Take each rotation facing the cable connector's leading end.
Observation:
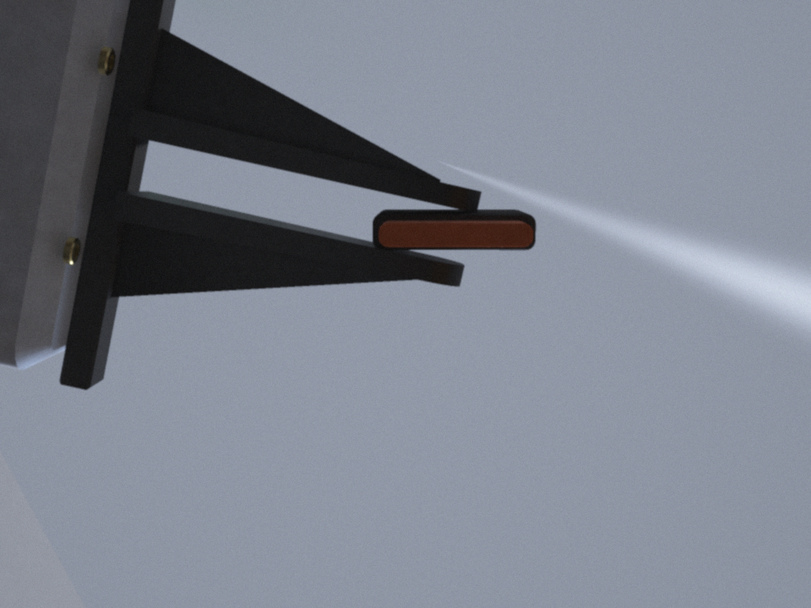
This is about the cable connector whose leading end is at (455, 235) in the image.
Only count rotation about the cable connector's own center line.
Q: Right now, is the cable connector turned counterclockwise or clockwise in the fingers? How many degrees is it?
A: counterclockwise, 12 degrees
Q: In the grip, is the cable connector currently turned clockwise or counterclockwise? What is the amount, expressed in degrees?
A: counterclockwise, 12 degrees
